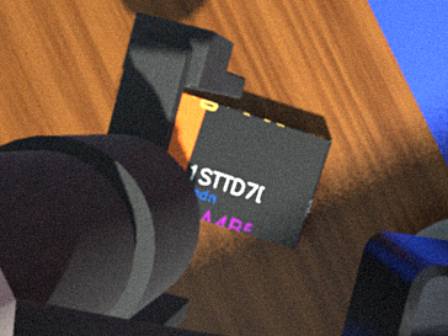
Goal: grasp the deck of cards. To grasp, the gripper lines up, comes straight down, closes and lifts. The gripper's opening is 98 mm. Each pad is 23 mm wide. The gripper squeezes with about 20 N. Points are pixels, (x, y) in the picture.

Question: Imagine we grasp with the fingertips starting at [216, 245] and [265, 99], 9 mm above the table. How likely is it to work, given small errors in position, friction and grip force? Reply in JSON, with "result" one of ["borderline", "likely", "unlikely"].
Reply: {"result": "likely"}
